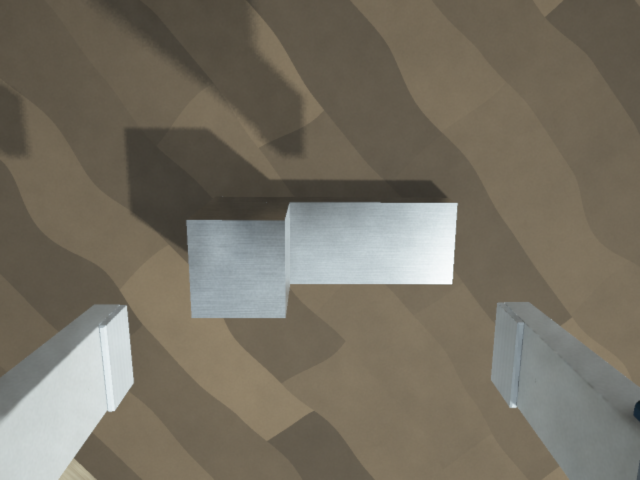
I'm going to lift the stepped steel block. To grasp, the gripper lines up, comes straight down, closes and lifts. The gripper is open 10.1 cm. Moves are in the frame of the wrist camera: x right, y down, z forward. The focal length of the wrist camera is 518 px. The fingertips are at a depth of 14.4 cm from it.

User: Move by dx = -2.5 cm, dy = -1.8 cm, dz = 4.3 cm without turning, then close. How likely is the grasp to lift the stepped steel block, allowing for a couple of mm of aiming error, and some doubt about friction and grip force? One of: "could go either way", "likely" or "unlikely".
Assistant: could go either way

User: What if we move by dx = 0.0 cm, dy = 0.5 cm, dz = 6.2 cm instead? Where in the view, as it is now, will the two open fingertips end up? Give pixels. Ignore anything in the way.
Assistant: (187, 326) and (441, 324)

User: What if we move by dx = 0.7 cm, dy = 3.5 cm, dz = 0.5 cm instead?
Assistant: (162, 463) and (513, 459)

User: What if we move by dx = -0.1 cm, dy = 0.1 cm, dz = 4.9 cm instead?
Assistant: (176, 321) and (448, 319)

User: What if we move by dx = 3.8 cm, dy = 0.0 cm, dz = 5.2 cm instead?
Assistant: (282, 316) and (547, 314)

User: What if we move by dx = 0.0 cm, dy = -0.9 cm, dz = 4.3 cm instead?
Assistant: (174, 295) and (453, 293)

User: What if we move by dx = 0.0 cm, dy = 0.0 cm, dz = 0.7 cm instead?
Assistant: (139, 339) and (485, 336)

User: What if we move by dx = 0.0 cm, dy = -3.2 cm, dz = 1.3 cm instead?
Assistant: (146, 228) and (478, 227)

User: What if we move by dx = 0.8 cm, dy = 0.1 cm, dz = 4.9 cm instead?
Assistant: (201, 321) and (471, 320)
